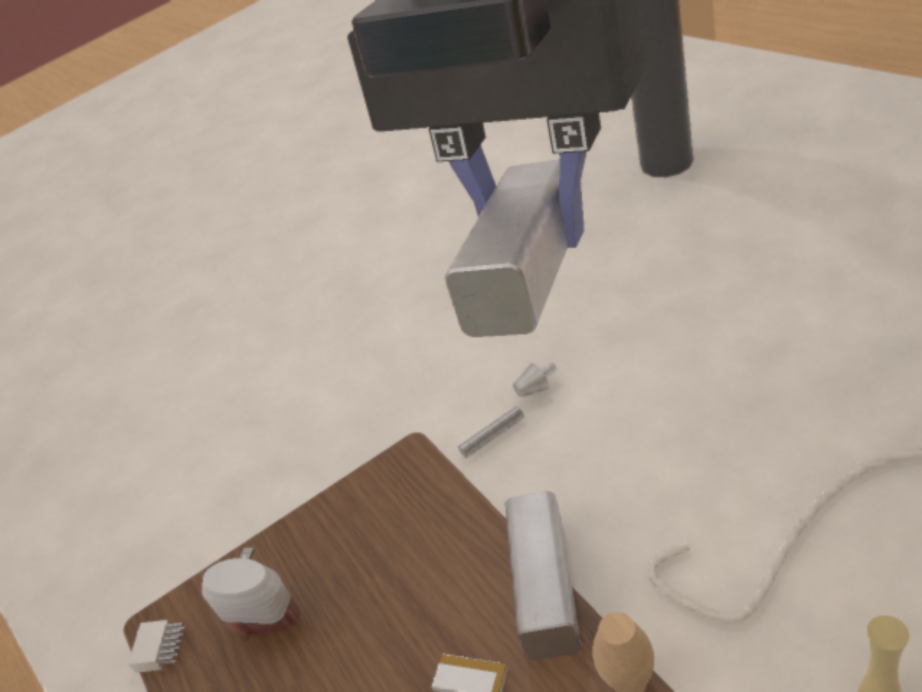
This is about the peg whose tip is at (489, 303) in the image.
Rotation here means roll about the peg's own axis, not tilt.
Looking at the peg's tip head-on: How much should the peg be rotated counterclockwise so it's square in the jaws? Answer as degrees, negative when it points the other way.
-3

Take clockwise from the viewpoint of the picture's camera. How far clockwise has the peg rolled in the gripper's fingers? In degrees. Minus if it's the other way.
-3
